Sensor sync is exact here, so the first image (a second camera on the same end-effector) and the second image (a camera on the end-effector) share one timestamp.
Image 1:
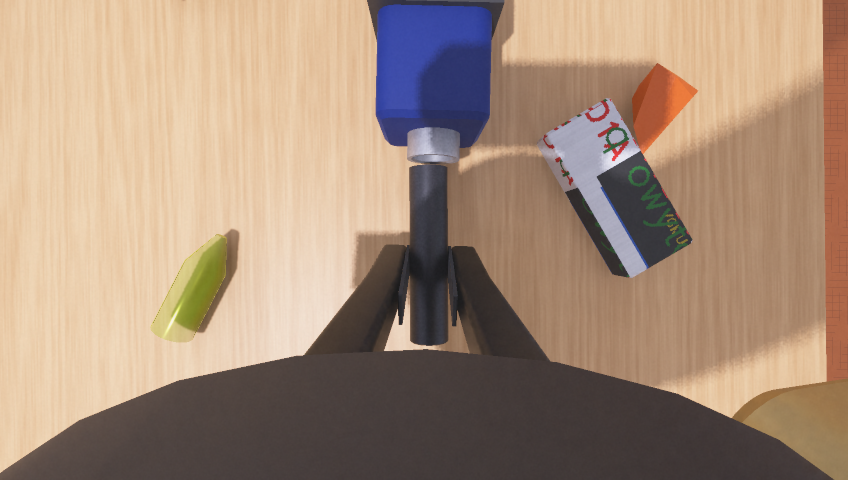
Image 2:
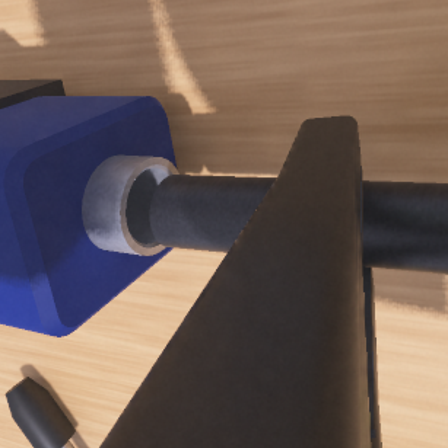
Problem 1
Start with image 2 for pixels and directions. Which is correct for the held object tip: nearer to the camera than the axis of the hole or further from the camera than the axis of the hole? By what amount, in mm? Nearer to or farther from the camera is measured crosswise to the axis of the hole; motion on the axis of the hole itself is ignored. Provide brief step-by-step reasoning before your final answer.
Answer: Image 2: leading end at (173, 210), hole at (154, 205)
Image 1: leading end at (428, 168), hole at (433, 159)
Let g be the gap along the axis, d the offset away from image 2's camera, and s the offset downward in image 2
s ≈ 0.5 mm
In image 2 it looks 3.5 mm out along the axis: 0.78 g + 0.62 d = 3.5
In image 1 it looks 2.9 mm out along the axis: 0.98 g + 0.17 d - 0.1 s = 2.9
Solving: g = 2.6 mm, d = 2.4 mm
Answer: further, 2.4 mm
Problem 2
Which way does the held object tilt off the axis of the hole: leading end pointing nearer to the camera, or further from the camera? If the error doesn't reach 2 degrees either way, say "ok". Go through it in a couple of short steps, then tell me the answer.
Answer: Leading end at (173, 210)
50 mm back along its center line: (445, 228)
If it were straight, that would be at (445, 236)
The difference has a component of 0.8 px nearer to the camera
At about 1.26 px/mm, that's 0.8 / 1.26 = 0.6 mm
Its back end leans asin(0.6 / 50) = 1° that way, so its leading end points further from the camera
Answer: ok
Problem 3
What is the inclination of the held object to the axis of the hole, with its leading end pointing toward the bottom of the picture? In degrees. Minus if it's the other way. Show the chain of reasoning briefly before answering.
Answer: Leading end at (173, 210)
50 mm back along its center line: (445, 228)
If it were straight, that would be at (445, 236)
The difference has a component of 8.7 px toward the top of the picture
At about 6.77 px/mm, that's 8.7 / 6.77 = 1.3 mm
Its back end leans asin(1.3 / 50) = 1° that way, so its leading end points toward the bottom of the picture
Answer: 1
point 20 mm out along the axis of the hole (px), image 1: (431, 217)
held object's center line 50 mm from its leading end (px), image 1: (429, 311)
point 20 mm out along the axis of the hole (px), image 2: (249, 214)
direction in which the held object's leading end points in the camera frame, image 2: [-0.91, 0.02, 0.42]
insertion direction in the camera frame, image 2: [-0.91, -0.01, 0.41]
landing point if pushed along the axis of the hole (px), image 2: (162, 209)
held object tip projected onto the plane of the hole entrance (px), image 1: (428, 160)
